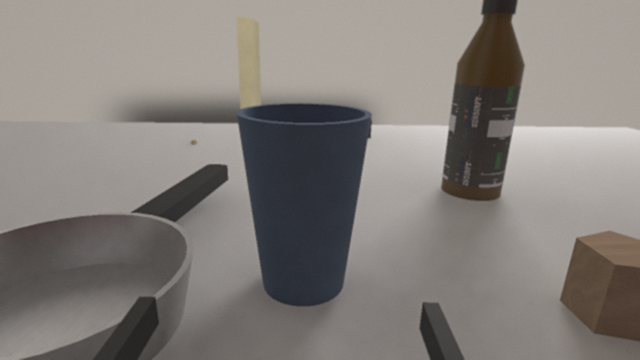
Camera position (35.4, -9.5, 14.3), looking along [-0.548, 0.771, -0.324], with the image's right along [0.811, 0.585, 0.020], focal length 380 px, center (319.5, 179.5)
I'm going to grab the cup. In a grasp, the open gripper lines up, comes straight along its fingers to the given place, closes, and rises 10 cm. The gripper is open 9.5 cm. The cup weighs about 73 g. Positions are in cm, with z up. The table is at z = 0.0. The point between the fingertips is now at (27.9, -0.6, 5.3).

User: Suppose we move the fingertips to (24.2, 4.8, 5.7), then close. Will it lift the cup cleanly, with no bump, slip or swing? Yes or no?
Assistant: No

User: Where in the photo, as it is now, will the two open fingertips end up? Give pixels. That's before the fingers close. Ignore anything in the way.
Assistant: (212, 220) and (393, 224)
